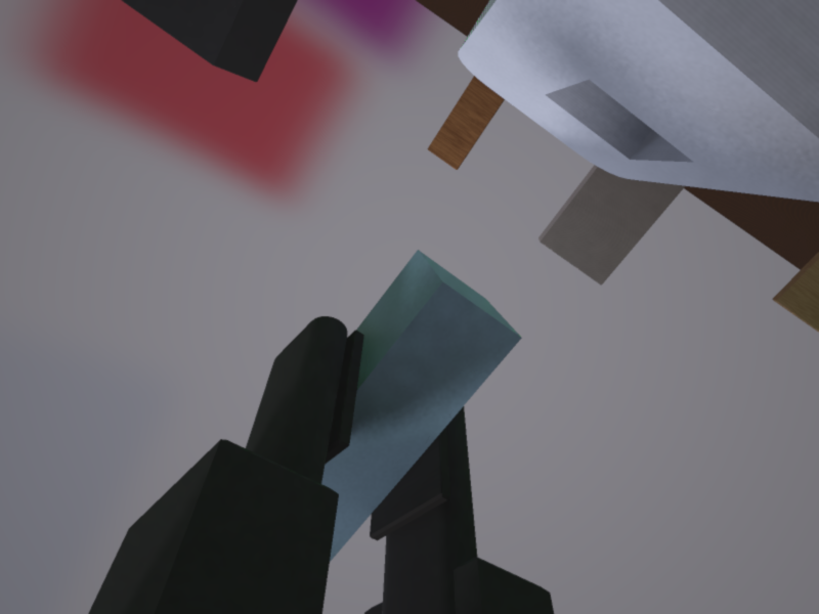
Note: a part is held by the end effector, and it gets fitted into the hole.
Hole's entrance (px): [612, 125]
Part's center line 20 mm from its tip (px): [406, 365]
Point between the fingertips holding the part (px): [372, 383]
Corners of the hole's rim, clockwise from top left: [544, 94], [589, 79], [694, 162], [629, 159]
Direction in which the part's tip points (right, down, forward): [0.60, -0.77, -0.20]
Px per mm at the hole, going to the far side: 1.6
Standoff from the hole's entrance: 40.4 mm
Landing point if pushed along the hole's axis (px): [595, 110]
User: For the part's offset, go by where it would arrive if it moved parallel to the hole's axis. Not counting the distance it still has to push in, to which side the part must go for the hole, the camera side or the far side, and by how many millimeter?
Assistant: To the far side, 2.1 mm.
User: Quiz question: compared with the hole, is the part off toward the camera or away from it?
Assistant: Toward it
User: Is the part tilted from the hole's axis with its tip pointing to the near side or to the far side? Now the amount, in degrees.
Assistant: Far side, 2.4 degrees
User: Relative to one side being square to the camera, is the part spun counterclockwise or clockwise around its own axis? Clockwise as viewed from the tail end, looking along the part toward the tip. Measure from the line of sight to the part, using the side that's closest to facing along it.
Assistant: Clockwise
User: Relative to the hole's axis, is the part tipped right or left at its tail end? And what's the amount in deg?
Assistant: Left, 3.6 degrees
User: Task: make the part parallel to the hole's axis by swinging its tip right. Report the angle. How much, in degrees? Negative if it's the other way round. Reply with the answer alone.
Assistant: -3.6
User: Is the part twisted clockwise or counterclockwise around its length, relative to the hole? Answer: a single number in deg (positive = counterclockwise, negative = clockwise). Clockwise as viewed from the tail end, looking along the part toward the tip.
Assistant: -10.5
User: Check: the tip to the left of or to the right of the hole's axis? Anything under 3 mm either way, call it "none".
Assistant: Left
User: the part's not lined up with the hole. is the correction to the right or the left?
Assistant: to the right
